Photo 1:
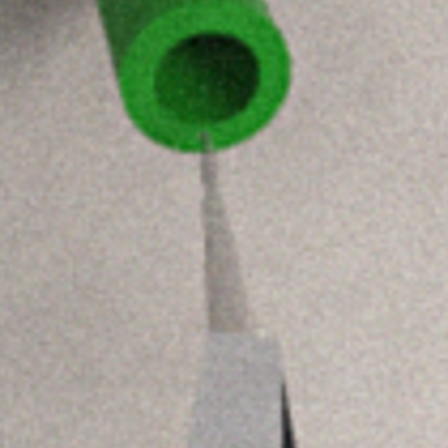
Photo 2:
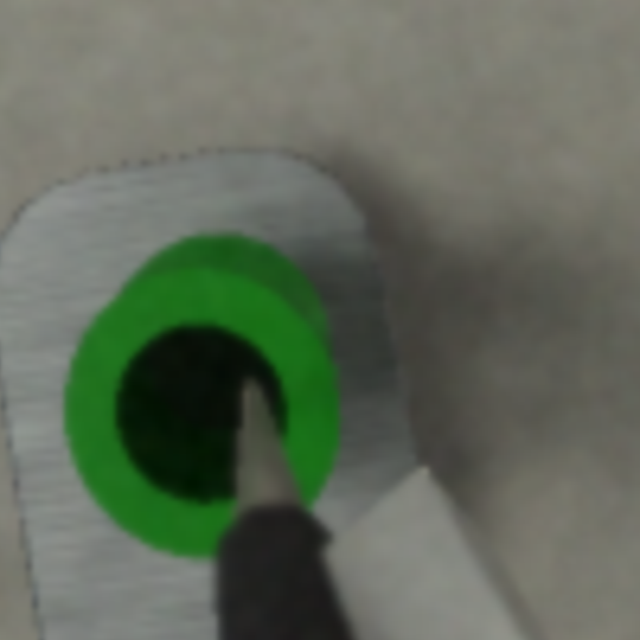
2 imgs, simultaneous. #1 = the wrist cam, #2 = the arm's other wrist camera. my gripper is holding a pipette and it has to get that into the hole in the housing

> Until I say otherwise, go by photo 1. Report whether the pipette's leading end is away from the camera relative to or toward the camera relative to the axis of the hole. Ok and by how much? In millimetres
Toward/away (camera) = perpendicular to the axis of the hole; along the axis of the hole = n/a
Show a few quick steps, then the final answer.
Tip at (203, 132), hole at (207, 79)
Gap along the axis ≈ 4.5 mm
Pushed straight in, it lands at (196, 112)
Its miss has a component of 27.2 px away from the camera
Scale that way ≈ 7.36 px/mm
Offset = 27.2 / 7.36 = 3.7 mm
=> 3.7 mm away
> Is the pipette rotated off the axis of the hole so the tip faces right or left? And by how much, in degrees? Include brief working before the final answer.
Tip at (203, 132)
30 mm back along its center line: (227, 286)
If it were straight, that would be at (260, 296)
The difference has a component of 28.3 px left
At about 10.66 px/mm, that's 28.3 / 10.66 = 2.7 mm
Its tail end leans asin(2.7 / 30) = 5° that way, so its tip points right
=> 5 deg right
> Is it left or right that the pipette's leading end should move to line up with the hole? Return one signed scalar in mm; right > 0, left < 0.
+2.5
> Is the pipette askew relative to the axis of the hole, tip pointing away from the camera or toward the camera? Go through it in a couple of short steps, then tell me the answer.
Tip at (203, 132)
30 mm back along its center line: (227, 286)
If it were straight, that would be at (260, 296)
The difference has a component of 19.1 px toward the camera
At about 8.16 px/mm, that's 19.1 / 8.16 = 2.3 mm
Its tail end leans asin(2.3 / 30) = 4° that way, so its tip points away from the camera
=> Away
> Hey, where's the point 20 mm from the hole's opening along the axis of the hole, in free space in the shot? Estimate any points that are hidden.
(243, 174)
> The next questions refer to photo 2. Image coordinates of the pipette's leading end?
(252, 388)
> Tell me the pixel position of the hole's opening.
(201, 412)
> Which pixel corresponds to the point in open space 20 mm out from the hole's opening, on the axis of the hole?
(190, 448)
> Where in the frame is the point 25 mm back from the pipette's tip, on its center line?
(265, 478)
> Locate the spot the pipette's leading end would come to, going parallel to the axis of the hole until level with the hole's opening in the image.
(253, 381)
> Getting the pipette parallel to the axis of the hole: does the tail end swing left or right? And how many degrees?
3 deg left
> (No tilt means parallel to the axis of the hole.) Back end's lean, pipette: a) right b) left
a
